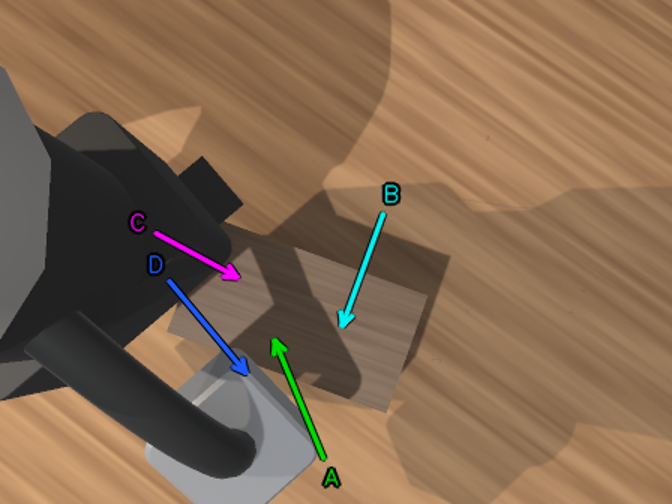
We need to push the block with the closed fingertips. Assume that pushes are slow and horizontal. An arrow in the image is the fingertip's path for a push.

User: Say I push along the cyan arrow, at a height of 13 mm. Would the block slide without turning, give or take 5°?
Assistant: No.
